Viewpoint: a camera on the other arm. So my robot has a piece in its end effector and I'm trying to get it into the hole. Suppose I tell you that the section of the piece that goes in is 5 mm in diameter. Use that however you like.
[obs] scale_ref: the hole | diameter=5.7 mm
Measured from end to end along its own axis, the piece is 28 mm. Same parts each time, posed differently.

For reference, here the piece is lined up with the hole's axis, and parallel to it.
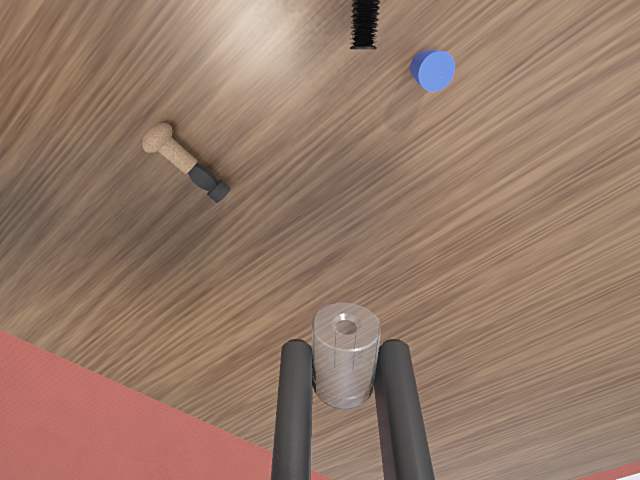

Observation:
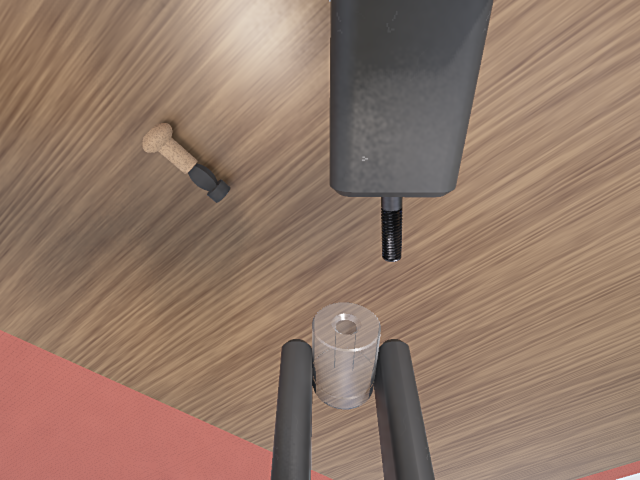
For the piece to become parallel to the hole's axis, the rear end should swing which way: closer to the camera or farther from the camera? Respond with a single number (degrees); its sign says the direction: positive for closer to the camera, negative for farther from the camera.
-4
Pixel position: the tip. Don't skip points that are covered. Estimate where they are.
(391, 256)
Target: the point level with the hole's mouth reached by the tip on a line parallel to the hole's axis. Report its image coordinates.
(384, 314)

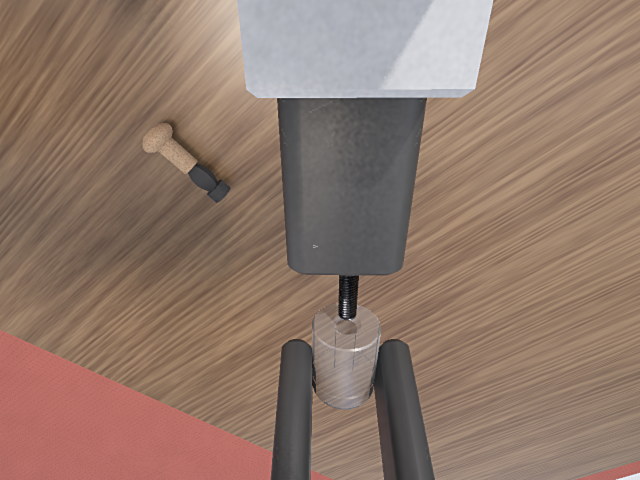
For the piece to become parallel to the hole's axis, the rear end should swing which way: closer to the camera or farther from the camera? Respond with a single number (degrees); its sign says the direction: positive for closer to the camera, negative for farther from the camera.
-1
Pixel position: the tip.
(347, 314)
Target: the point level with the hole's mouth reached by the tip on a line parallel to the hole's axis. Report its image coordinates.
(346, 323)

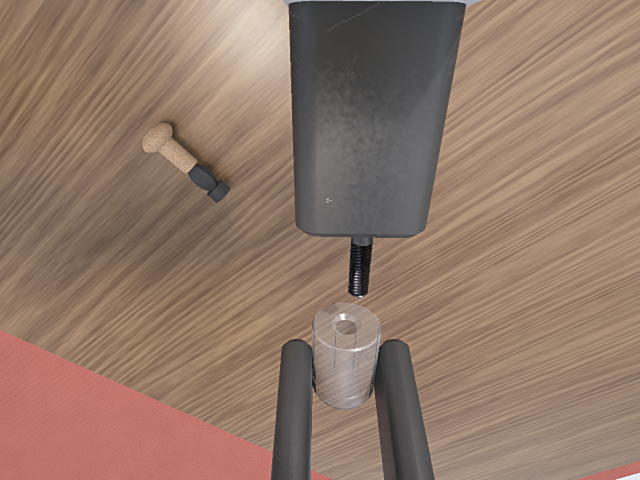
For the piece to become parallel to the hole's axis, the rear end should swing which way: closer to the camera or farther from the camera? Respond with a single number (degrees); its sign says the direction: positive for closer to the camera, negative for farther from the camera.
0
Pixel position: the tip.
(357, 291)
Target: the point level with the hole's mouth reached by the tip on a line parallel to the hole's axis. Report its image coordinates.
(354, 331)

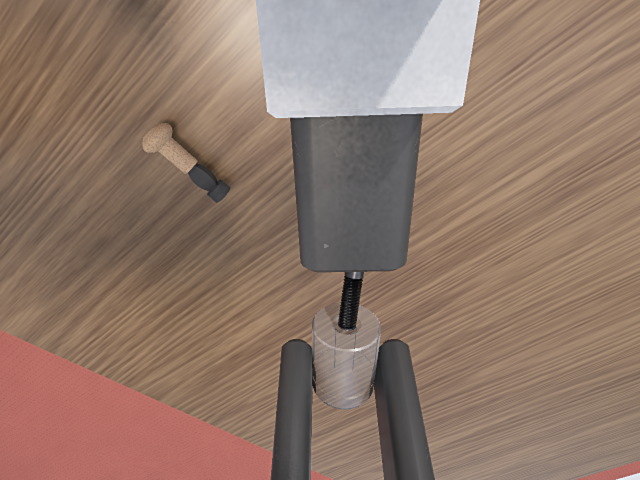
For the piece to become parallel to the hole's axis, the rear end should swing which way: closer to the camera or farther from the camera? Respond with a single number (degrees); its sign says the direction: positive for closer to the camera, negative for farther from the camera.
17
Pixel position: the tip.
(346, 326)
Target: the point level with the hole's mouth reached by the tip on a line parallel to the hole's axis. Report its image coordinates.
(346, 328)
